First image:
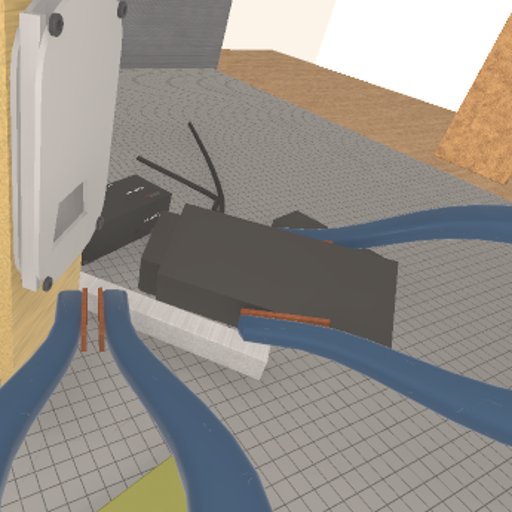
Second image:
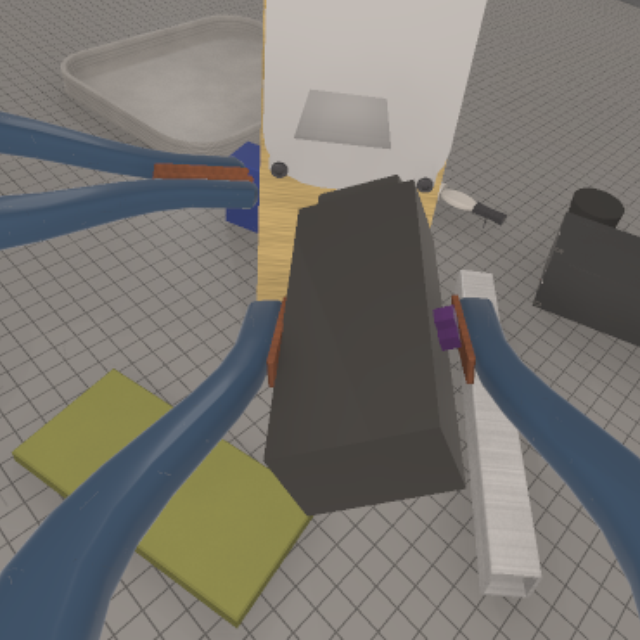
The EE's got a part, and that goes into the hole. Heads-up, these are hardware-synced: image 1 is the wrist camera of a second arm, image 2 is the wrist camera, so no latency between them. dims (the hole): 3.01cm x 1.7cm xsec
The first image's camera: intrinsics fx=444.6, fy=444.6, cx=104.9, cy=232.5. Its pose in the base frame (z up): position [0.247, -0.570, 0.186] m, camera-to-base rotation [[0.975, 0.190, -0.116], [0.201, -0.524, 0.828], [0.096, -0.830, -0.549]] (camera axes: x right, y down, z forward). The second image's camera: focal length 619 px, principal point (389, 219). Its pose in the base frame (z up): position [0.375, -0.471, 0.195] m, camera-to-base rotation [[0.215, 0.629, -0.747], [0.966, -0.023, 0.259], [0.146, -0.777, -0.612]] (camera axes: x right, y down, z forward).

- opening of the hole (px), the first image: (72, 210)
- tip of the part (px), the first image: (151, 245)
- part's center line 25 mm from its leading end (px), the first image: (218, 266)
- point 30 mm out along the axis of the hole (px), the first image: (151, 234)
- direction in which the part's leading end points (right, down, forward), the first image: [-0.92, -0.29, 0.27]
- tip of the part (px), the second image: (367, 207)
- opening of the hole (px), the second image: (345, 119)
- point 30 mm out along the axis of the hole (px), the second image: (342, 176)
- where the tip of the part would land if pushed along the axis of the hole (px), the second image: (367, 150)
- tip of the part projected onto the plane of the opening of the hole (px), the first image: (80, 223)

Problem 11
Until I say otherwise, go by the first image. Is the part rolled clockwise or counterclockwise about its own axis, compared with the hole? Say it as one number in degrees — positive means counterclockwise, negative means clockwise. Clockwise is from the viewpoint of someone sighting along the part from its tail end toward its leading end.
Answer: 25

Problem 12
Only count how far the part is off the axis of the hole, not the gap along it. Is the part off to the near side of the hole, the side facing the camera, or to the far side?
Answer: far

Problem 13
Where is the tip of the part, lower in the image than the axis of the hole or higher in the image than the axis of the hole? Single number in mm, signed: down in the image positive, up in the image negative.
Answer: 3.8
